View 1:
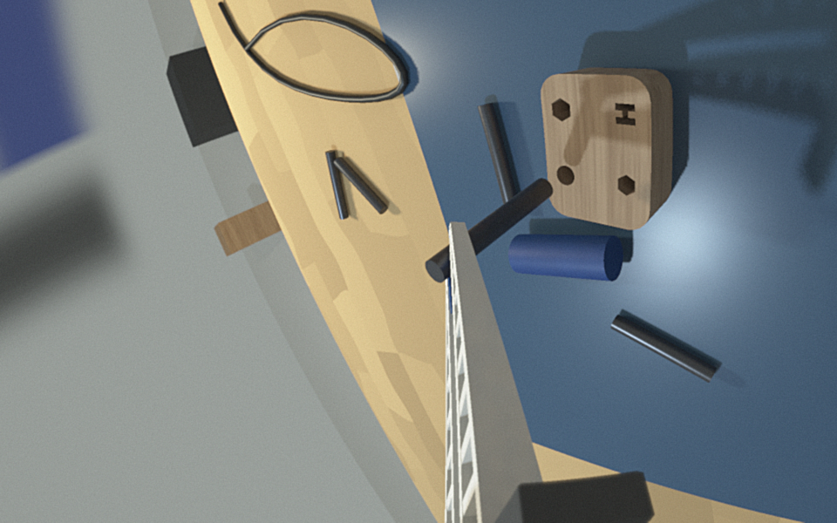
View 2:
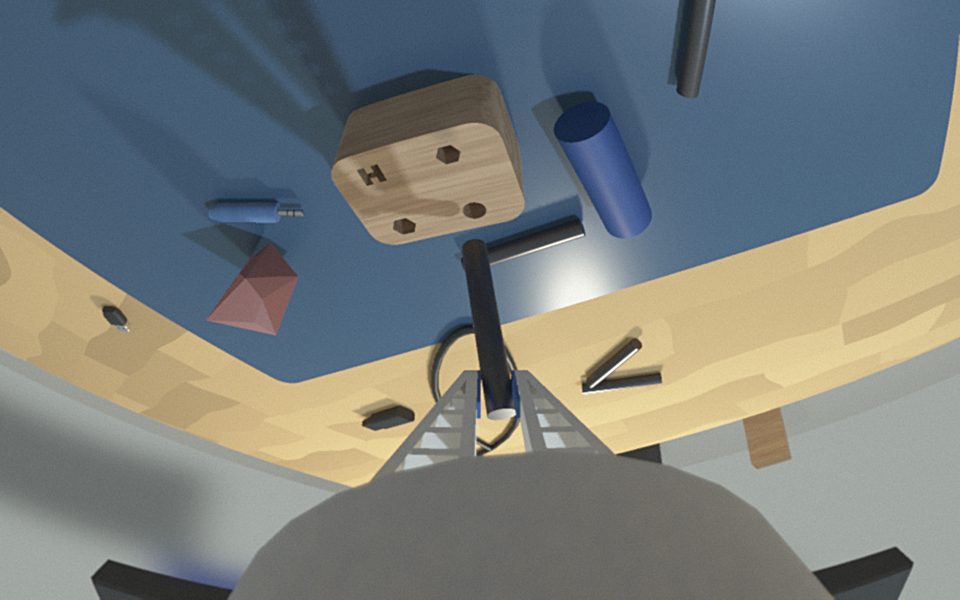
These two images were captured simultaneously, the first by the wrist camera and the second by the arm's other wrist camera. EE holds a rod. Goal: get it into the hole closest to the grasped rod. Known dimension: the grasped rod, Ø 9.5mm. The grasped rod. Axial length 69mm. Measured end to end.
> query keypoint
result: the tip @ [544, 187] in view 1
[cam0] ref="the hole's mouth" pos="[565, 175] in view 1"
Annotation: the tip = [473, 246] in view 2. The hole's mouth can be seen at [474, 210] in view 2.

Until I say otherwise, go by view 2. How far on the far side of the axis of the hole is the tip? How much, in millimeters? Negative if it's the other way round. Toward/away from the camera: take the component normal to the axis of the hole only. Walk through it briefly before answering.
View 2: tip at [473, 246], hole at [474, 210]
View 1: tip at [544, 187], hole at [565, 175]
Let g be the gap along the axis, d the offset away from view 2's camera, and s the offset to the right in view 2
s ≈ 0.0 mm
In view 2 it looks 13.9 mm out along the axis: 0.72 g + 0.69 d = 13.9
In view 1 it looks -0.1 mm across the axis (down is positive): -0.78 d + 0.62 s = -0.1
Solving: g = 19.2 mm, d = 0.1 mm
=> 0.1
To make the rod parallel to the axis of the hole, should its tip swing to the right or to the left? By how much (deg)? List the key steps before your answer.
Tip at [473, 246]
50 mm back along its center line: [493, 362]
If it were straight, that would be at [472, 363]
The difference has a component of 20.6 px to the right
At about 3.03 px/mm, that's 20.6 / 3.03 = 6.8 mm
Its tail end leans asin(6.8 / 50) = 8° that way, so its tip points to the left
=> right, 8°
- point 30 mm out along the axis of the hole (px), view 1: [531, 195]
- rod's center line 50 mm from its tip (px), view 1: [469, 244]
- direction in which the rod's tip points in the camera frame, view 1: [0.72, -0.52, 0.46]
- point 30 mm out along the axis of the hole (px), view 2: [473, 268]
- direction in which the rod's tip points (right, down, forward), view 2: [-0.14, -0.83, 0.55]
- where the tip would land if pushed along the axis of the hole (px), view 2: [474, 210]
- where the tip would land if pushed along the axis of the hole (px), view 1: [565, 175]
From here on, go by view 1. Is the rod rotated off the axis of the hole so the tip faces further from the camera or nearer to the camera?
nearer
